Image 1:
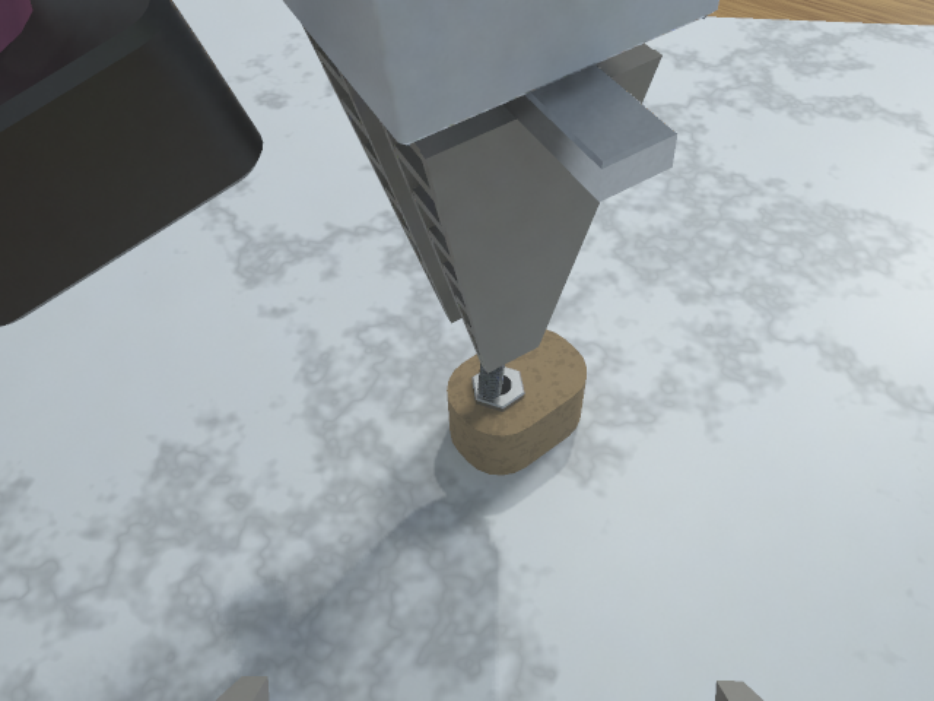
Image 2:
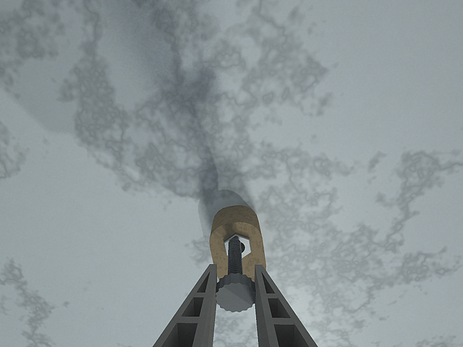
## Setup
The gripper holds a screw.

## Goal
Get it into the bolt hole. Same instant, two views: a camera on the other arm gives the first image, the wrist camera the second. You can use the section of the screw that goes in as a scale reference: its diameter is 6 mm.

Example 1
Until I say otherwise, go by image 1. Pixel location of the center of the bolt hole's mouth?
(498, 384)
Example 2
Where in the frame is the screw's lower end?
(489, 390)
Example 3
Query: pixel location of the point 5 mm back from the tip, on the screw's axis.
(490, 377)
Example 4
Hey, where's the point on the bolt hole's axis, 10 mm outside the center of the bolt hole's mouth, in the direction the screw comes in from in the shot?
(498, 360)
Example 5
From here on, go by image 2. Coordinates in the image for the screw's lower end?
(234, 243)
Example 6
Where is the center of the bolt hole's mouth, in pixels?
(237, 247)
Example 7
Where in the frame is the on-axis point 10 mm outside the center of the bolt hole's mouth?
(238, 261)
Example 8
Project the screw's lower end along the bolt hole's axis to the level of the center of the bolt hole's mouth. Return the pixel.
(234, 241)
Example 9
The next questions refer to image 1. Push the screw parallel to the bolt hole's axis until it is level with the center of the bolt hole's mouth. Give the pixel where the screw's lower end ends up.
(489, 394)
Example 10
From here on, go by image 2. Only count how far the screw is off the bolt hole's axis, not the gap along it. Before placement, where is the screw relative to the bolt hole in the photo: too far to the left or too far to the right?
It's too far to the left.
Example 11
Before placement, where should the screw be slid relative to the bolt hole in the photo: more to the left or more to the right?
It should be slid more to the right.
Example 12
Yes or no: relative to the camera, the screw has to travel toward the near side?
No
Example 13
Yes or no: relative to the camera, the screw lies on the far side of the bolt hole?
No
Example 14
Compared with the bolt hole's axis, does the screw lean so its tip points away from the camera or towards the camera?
Towards
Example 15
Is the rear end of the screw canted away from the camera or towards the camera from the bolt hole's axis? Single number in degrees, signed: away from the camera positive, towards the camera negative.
6
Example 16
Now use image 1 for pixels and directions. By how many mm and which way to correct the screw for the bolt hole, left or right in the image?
2 mm right
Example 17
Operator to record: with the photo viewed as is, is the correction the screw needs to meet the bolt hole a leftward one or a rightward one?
Rightward
